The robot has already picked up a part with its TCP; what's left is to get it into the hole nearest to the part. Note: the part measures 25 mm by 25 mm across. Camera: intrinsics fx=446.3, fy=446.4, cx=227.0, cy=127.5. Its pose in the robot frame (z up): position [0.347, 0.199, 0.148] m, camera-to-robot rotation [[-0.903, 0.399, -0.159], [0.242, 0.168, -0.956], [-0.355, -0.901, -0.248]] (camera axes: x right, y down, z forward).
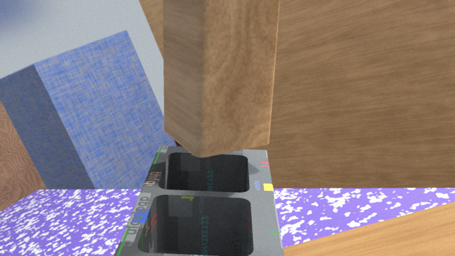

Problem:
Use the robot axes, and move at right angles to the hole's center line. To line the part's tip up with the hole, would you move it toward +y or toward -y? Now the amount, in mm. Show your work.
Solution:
Move to the right ≈ -2.6 mm, along [-0.90, 0.21, -0.39]
Move away from the viewer ≈ -4.5 mm, along [-0.27, -0.96, 0.09]
y: -2.6 × 0.21 + -4.5 × -0.96 = 3.8 mm
=> +y, 3.8 mm

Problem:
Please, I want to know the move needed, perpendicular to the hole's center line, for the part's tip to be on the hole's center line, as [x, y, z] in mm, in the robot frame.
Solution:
[3.5, 3.7, 0.6]

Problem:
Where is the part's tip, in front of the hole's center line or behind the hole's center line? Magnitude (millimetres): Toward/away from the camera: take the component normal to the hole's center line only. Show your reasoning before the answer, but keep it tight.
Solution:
Leading end at [215, 136], hole at [206, 170]
Gap along the axis ≈ 9.6 mm
Pushed straight in, it lands at [214, 164]
Its miss has a component of 6.2 px away from the viewer
Scale that way ≈ 1.39 px/mm
Offset = 6.2 / 1.39 = 4.5 mm
=> Behind, 4.5 mm

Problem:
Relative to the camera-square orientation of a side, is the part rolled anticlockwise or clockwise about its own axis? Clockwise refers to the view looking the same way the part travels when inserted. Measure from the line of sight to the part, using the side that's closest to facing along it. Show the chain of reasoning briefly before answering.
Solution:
Across its leading end, its midline runs from [178, 143] to [249, 130]
Square to the camera, that would run from [174, 135] to [255, 137]
So it's rolled about 30° anticlockwise
=> Anticlockwise

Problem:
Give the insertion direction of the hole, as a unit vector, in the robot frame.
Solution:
[0.35, -0.18, -0.92]

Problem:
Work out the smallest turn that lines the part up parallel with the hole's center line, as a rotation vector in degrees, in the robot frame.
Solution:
[0, 0, 0]

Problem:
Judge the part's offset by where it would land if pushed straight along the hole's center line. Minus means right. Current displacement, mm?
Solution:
-2.6 mm

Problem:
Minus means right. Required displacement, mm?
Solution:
2.6 mm

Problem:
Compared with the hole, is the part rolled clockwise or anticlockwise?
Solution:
Anticlockwise
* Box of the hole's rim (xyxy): [156, 152, 250, 193]
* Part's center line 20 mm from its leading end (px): [217, 72]
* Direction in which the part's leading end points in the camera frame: [-0.04, 0.94, 0.35]
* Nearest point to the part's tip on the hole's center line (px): [206, 141]
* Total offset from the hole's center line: 5.1 mm
